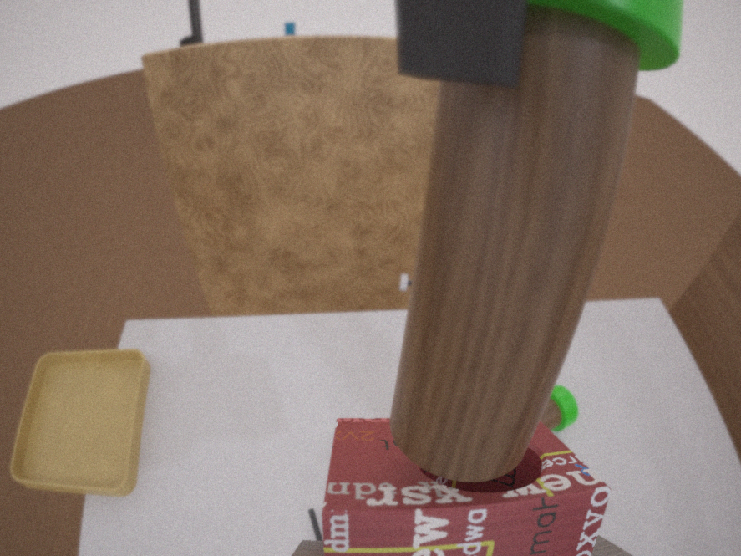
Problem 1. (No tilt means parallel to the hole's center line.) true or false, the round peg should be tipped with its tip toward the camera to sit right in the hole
true
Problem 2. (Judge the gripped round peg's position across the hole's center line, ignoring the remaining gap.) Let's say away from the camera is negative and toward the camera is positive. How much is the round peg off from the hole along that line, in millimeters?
+8 mm
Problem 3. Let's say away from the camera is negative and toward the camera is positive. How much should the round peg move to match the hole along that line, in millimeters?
-8 mm
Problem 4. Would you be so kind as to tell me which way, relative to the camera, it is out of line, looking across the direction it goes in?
Toward the camera
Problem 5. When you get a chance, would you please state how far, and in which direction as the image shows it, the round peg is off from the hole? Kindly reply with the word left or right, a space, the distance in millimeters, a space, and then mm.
left 5 mm
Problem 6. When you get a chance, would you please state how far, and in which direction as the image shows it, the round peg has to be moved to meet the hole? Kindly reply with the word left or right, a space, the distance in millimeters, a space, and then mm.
right 5 mm
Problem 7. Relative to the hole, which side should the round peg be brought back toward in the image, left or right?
Right
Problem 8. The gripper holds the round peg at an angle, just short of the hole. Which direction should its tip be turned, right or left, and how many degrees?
Right, 10 degrees
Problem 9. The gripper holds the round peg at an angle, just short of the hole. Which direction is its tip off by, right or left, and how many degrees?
Left, 10 degrees
